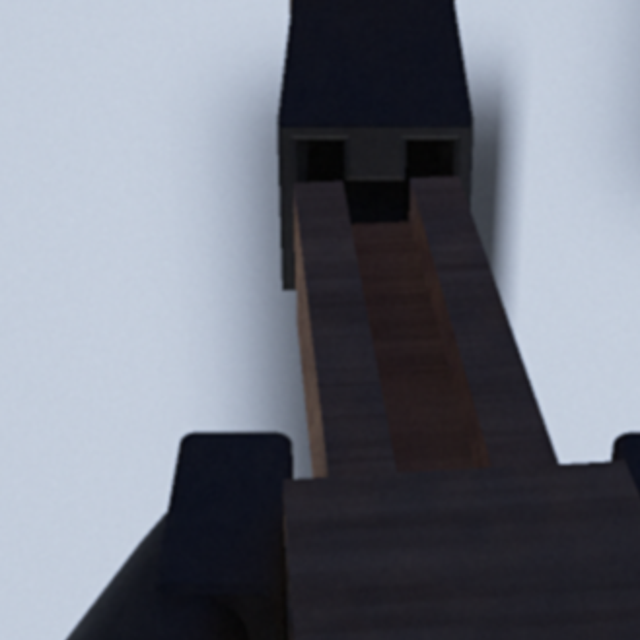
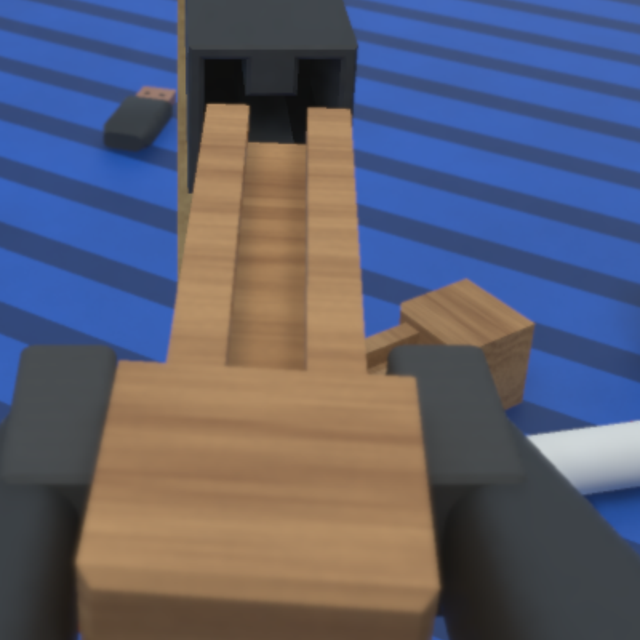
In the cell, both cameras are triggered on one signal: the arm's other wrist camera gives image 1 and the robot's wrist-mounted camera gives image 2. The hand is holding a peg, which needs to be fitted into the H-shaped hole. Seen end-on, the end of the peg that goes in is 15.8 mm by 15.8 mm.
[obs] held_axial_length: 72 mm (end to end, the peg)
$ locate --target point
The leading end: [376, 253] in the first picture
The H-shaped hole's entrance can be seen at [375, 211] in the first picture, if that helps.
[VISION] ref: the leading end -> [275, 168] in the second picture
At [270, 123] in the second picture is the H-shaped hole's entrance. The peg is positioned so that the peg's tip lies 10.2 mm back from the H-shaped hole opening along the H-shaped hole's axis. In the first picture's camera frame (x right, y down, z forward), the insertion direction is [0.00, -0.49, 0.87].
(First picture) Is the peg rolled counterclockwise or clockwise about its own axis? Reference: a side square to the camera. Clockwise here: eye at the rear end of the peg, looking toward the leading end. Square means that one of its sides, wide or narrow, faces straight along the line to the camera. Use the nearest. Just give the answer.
clockwise
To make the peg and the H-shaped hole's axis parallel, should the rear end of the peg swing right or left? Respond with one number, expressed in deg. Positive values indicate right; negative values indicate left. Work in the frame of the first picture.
-5
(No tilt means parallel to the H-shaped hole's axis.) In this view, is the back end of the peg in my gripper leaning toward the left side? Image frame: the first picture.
No
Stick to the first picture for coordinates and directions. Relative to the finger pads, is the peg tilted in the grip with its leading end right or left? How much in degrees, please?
left, 5°
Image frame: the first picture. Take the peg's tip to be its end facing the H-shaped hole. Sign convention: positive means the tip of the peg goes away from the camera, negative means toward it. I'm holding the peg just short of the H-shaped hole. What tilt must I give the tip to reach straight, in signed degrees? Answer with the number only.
-2
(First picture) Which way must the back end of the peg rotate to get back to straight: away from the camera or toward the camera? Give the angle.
Away from the camera, 2°
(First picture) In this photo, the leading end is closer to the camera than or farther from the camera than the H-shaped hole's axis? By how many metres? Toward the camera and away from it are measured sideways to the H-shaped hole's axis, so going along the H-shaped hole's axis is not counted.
closer, 0.0008 m
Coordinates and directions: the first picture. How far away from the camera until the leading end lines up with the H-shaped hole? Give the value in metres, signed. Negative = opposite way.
+0.0008
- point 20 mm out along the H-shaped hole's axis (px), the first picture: [376, 313]
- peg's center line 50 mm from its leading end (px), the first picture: [449, 597]
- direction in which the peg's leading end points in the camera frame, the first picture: [-0.09, -0.46, 0.88]
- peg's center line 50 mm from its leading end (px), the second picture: [261, 475]
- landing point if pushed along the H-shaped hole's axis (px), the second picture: [270, 129]
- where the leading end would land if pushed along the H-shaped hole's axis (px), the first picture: [375, 204]
